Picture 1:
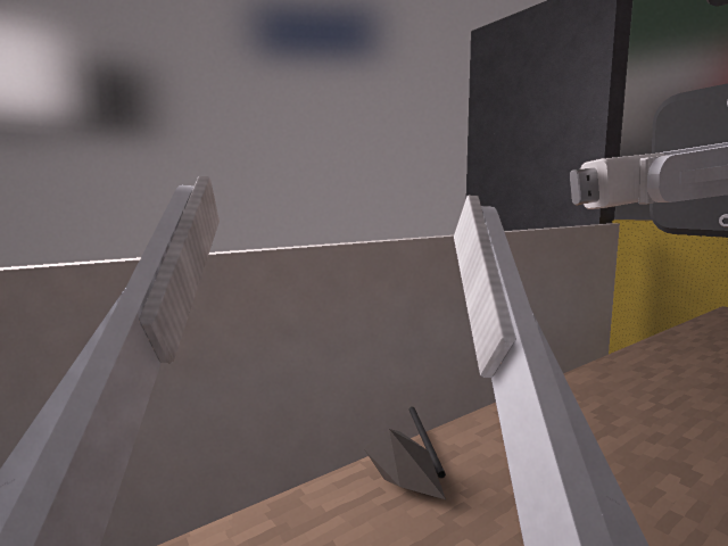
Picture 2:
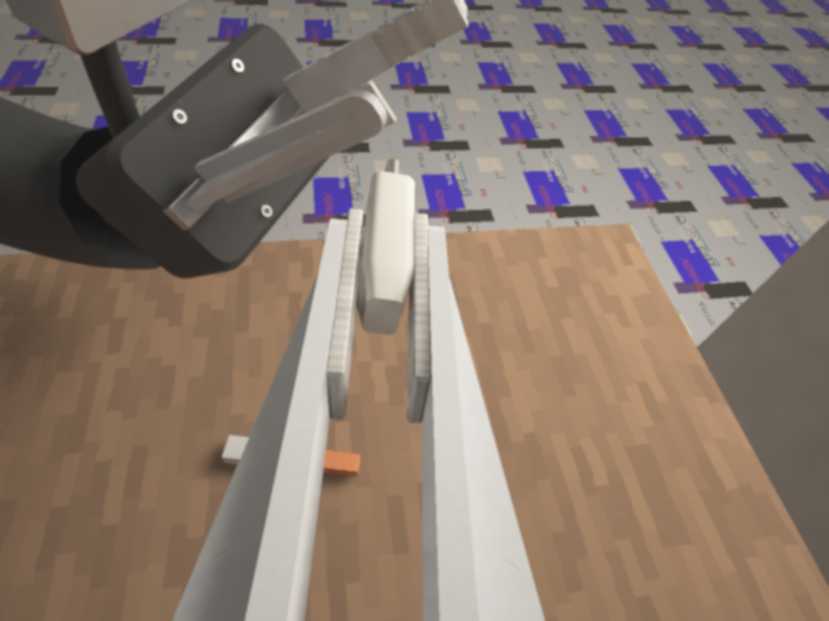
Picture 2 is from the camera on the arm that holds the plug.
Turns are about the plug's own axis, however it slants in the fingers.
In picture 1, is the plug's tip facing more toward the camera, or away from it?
Toward
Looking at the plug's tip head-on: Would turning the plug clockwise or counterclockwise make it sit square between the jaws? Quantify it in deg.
6 degrees clockwise
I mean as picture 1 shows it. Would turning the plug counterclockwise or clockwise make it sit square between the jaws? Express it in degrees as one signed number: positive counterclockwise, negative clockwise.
-6
